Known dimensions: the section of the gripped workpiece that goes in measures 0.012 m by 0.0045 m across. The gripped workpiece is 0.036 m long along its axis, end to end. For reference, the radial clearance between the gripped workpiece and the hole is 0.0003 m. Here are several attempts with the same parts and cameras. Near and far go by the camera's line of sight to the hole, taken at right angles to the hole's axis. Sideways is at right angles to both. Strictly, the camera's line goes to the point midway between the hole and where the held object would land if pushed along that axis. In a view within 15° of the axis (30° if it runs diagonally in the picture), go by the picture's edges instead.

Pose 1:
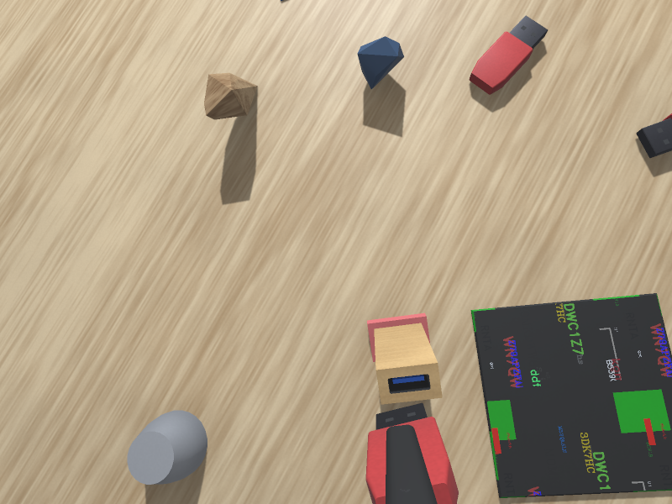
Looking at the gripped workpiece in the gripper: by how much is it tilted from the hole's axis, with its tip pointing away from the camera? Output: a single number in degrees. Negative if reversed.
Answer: 8

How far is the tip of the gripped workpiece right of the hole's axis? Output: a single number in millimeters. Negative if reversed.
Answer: -3.6

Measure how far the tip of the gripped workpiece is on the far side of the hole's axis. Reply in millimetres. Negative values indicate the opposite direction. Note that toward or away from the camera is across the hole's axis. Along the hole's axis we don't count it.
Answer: -3.6

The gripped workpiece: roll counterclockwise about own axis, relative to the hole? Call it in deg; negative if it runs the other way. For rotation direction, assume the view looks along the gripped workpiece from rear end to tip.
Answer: 8

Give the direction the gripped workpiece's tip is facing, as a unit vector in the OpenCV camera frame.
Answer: [0.10, 0.00, 0.99]

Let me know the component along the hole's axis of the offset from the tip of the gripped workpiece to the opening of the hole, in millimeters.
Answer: 24.5 mm

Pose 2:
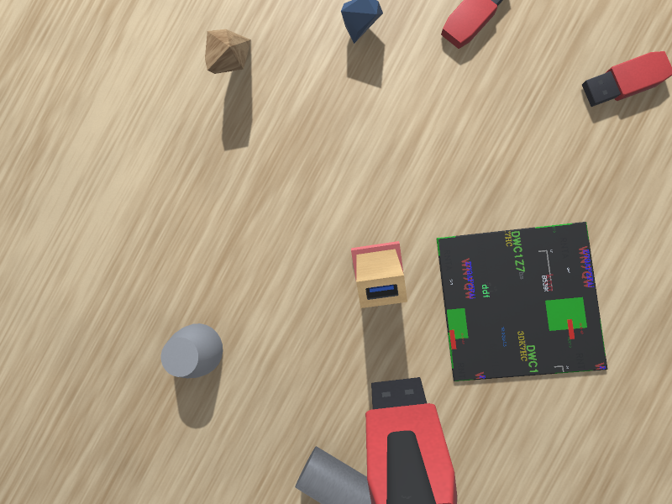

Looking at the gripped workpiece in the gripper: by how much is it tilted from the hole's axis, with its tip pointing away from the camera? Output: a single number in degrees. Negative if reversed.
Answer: 0

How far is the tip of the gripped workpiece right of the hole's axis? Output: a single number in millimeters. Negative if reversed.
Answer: 0.0

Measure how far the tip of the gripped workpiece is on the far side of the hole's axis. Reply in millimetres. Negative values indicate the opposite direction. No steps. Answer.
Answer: 0.0

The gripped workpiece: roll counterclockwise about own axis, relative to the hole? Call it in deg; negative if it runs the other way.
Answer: 0

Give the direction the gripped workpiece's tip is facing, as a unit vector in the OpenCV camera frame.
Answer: [0.05, -0.27, 0.96]

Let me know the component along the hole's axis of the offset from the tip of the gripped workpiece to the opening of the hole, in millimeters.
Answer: 65.1 mm

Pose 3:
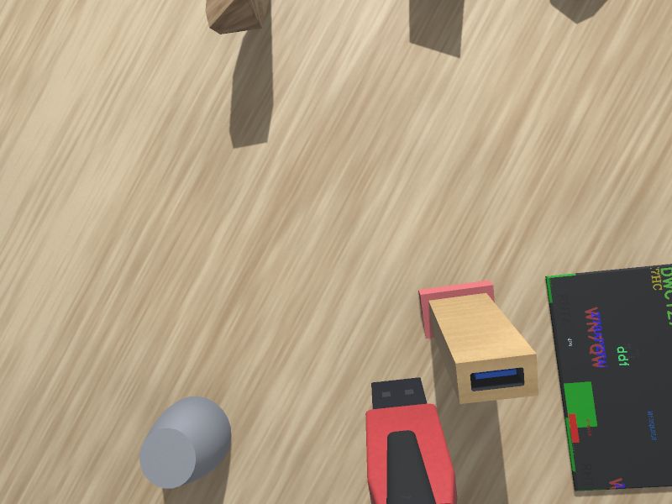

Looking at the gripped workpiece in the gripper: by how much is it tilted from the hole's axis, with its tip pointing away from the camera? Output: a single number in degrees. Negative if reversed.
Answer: 0

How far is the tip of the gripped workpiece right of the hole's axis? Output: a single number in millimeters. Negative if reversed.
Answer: -23.3

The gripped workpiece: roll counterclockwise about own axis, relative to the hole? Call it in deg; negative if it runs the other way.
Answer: 0

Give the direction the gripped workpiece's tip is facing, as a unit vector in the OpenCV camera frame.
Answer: [0.05, -0.27, 0.96]

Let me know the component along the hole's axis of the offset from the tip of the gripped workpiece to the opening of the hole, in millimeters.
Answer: 0.2 mm

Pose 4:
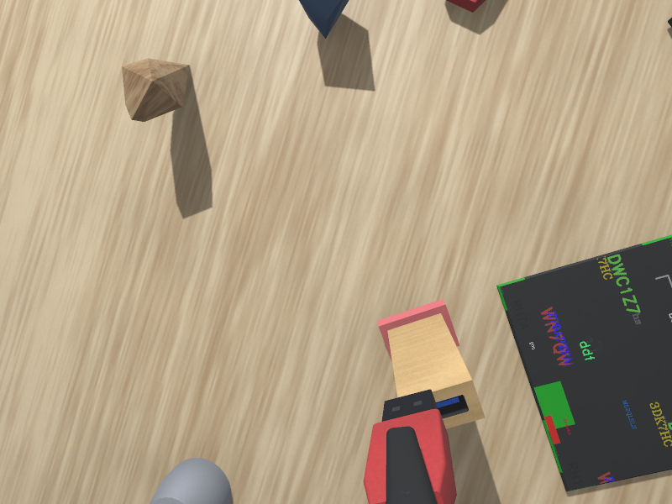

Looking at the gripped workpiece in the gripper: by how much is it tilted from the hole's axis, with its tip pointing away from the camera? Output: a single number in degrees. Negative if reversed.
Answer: 9

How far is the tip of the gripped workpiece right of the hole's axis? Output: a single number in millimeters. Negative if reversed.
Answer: -7.1

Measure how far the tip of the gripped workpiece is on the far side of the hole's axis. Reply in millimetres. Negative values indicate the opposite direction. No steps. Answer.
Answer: -4.4

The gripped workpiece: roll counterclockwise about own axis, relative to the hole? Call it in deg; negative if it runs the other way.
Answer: 0

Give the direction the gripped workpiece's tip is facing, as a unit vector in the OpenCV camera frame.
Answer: [0.18, -0.13, 0.97]

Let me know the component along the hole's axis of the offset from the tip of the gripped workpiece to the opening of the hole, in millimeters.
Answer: 0.9 mm

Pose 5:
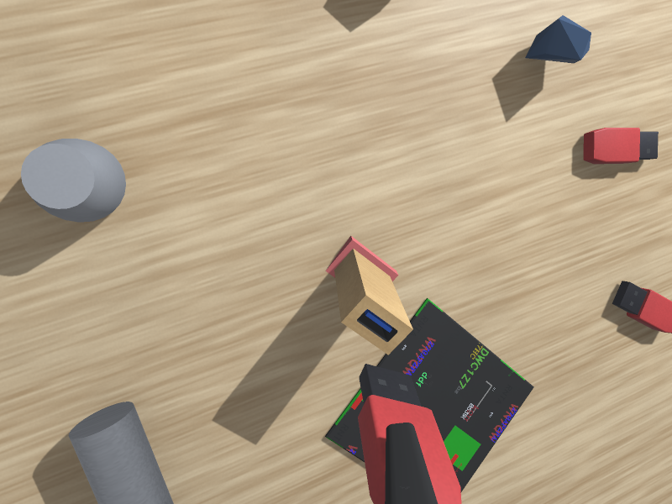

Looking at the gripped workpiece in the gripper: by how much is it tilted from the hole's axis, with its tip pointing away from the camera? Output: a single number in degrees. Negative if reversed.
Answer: -2

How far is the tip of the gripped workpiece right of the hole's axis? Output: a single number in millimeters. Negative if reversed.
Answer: -1.7

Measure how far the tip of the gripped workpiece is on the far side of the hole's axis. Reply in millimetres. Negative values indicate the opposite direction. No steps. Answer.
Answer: -1.0

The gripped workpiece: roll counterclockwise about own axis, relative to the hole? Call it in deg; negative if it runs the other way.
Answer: 20

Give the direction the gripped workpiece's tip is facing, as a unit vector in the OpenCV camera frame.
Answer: [-0.07, -0.39, 0.92]

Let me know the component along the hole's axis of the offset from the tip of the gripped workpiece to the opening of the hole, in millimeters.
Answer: 24.3 mm

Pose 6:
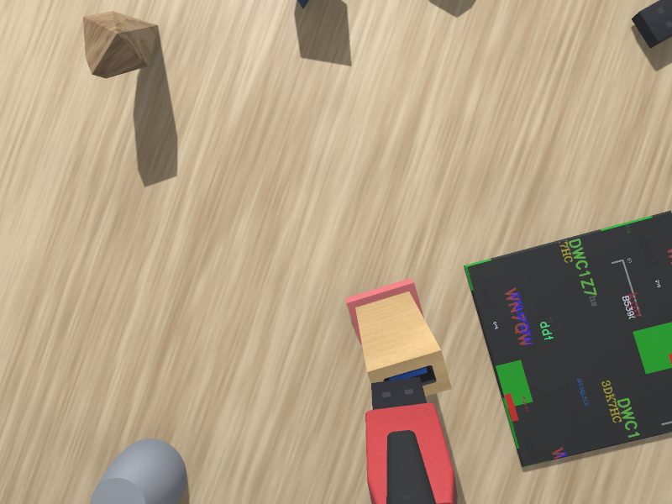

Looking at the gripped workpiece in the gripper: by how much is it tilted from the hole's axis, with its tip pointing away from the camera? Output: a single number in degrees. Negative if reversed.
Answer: 2

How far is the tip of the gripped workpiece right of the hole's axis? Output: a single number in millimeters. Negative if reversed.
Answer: -3.6

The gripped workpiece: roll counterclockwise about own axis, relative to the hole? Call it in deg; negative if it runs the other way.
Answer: -7

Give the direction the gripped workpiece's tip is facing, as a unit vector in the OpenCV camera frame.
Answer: [0.05, -0.27, 0.96]

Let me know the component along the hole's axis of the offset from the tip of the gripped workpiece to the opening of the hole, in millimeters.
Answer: 1.3 mm
